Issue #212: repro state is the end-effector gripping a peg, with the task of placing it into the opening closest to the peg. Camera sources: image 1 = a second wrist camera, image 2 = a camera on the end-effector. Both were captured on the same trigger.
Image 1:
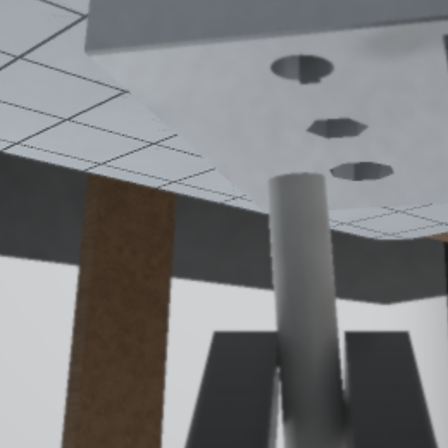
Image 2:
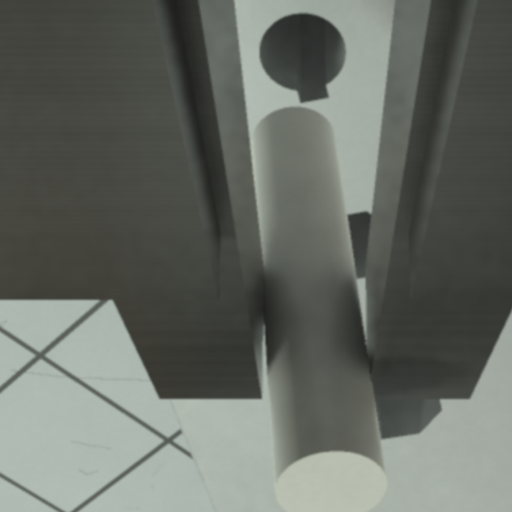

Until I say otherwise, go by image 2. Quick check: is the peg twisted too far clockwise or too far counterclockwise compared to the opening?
clockwise
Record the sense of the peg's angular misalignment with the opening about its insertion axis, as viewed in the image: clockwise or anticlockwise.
clockwise
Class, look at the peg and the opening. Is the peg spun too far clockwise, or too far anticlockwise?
clockwise
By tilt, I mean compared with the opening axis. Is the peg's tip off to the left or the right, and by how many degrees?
The left, 4.4°
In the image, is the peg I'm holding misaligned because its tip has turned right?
No
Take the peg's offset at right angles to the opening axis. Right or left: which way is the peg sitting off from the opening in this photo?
left
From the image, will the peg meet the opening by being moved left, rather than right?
No
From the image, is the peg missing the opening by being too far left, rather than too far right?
Yes
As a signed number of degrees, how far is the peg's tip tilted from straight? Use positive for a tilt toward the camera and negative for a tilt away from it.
+3.7°
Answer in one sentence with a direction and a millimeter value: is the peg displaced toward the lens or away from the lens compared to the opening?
It is displaced 1 mm away from the lens.
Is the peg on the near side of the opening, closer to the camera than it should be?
No
